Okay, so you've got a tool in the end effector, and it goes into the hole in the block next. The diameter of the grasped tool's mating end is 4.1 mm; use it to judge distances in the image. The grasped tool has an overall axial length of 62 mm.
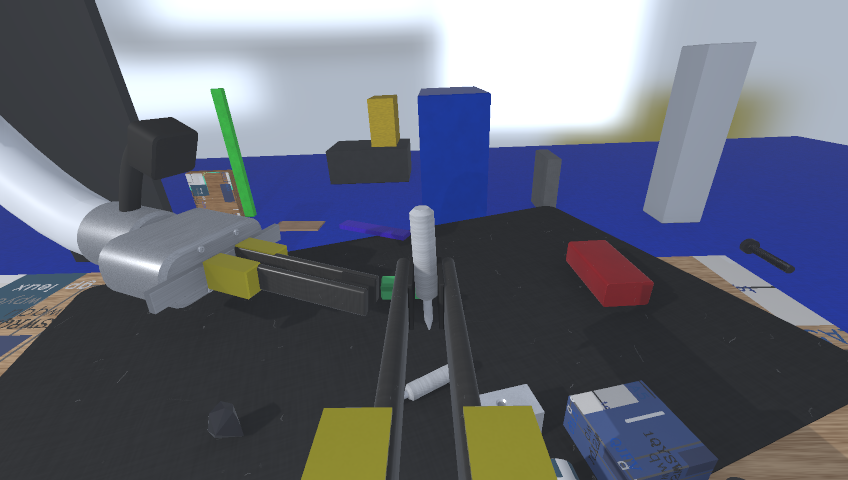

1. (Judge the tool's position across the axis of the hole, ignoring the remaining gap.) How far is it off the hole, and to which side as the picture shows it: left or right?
37.3 mm to the left
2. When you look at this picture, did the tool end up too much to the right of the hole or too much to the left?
left
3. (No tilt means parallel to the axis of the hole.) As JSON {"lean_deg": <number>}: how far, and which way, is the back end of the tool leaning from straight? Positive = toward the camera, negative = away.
{"lean_deg": -2}
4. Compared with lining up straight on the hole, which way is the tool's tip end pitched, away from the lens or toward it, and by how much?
Toward the lens, 2°
